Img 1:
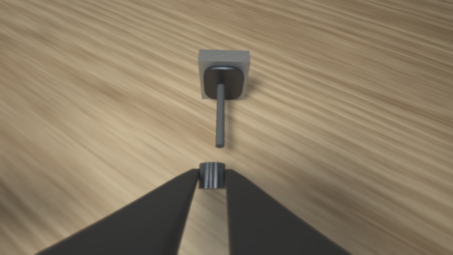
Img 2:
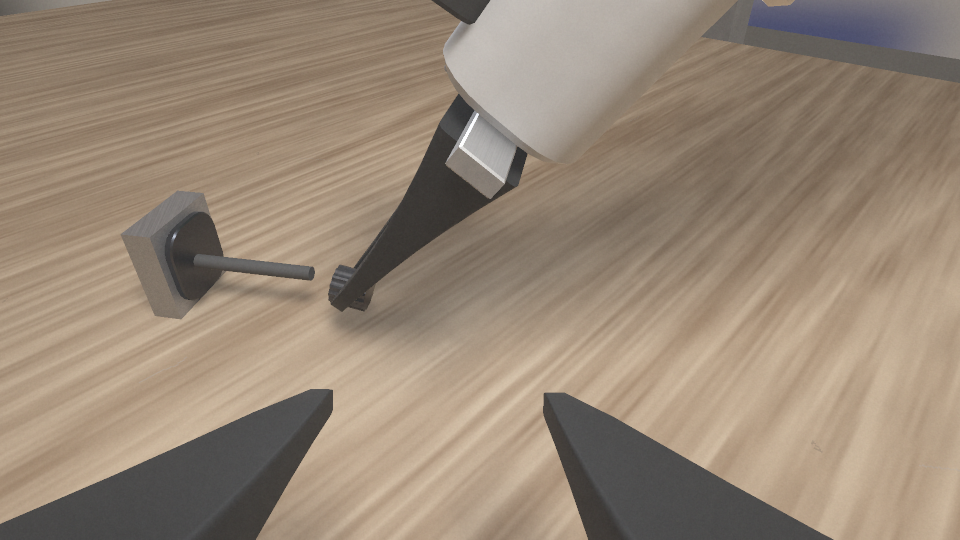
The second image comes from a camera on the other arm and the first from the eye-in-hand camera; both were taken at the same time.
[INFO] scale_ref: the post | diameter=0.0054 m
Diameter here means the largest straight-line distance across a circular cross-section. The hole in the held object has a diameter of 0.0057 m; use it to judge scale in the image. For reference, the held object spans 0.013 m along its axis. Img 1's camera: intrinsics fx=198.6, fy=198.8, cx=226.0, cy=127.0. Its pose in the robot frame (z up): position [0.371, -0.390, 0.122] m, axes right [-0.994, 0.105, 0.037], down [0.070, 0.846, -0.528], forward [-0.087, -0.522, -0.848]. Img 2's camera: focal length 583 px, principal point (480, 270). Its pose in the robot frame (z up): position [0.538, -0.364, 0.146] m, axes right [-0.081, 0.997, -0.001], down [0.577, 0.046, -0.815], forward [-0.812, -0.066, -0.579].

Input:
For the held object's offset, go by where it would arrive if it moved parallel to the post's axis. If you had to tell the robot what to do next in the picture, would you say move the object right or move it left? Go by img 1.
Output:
I'd say move it right.

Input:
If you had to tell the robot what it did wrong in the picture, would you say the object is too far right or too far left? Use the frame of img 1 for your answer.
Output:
I'd say it's too far left.

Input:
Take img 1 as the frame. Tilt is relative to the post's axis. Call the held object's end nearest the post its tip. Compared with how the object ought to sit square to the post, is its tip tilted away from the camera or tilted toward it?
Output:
Toward it

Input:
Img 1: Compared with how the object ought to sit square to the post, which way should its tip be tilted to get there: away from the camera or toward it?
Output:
Away from the camera
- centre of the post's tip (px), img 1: (220, 146)
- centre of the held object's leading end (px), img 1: (212, 164)
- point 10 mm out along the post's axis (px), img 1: (219, 162)
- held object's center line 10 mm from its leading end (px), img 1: (212, 182)
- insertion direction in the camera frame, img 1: [0.00, -0.85, 0.53]
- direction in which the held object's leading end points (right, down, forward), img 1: [0.00, -0.94, 0.35]
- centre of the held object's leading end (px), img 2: (335, 283)
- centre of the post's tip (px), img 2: (311, 273)
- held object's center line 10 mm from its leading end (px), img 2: (361, 290)
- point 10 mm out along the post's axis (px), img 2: (336, 276)
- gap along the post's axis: 11.1 mm
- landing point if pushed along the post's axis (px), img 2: (307, 279)
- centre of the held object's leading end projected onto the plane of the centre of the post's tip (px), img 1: (213, 146)

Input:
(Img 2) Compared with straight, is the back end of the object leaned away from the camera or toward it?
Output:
Away from the camera

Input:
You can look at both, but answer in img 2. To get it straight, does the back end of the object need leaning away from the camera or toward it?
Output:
Toward the camera
